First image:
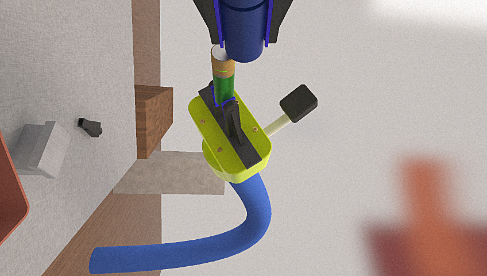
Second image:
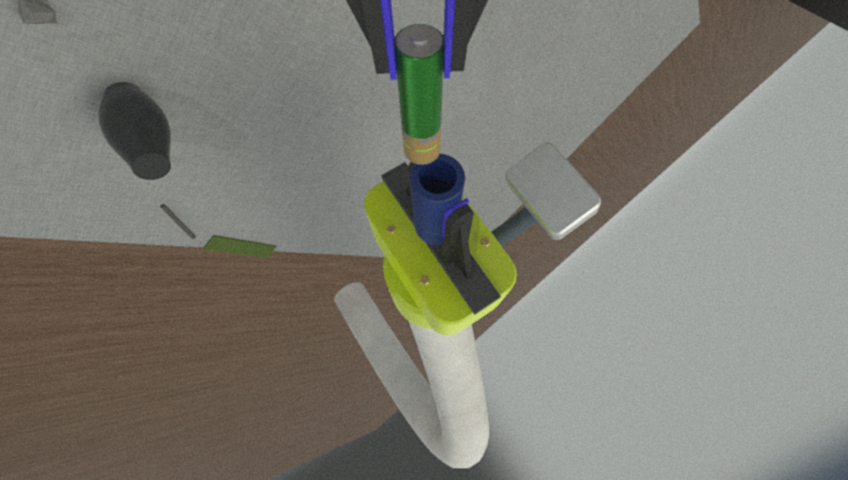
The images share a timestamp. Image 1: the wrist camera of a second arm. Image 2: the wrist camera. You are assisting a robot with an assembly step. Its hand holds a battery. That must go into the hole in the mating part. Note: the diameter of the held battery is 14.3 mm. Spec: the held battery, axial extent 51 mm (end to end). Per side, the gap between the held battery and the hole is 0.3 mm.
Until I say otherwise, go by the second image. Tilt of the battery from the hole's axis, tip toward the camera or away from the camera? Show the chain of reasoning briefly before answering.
Tip at (421, 149)
50 mm back along its center line: (419, 40)
If it were straight, that would be at (418, 52)
The difference has a component of 12.5 px away from the camera
At about 2.84 px/mm, that's 12.5 / 2.84 = 4.4 mm
Its tail end leans asin(4.4 / 50) = 5° that way, so its tip points toward the camera
Answer: toward
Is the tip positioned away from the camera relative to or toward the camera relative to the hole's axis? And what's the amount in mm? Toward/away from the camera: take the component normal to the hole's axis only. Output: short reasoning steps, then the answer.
The second image: tip at (421, 149), hole at (437, 176)
The first image: tip at (223, 51), hole at (244, 47)
Let g be the gap along the axis, d the offset away from the second image's camera, and s the offset to the right in the second image
s ≈ -6.2 mm
In the second image it looks 10.2 mm out along the axis: 0.47 g + 0.88 d + 0.04 s = 10.2
In the first image it looks -12.1 mm across the axis (right is positive): -0.84 d + 0.55 s = -12.1
Solving: g = 2.9 mm, d = 10.3 mm
Answer: 10.3 mm away
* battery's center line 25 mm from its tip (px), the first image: (223, 78)
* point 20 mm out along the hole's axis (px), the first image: (244, 69)
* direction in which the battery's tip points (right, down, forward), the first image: [0.06, -0.39, -0.92]
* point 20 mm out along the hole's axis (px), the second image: (438, 148)
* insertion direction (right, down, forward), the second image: [0.01, 0.33, 0.94]
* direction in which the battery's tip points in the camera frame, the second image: [0.01, 0.41, 0.91]
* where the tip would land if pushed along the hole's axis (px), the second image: (422, 153)
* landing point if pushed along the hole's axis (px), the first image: (222, 48)
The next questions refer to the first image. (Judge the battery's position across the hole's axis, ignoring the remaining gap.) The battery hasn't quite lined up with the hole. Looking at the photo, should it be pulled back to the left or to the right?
It should be pulled back to the right.
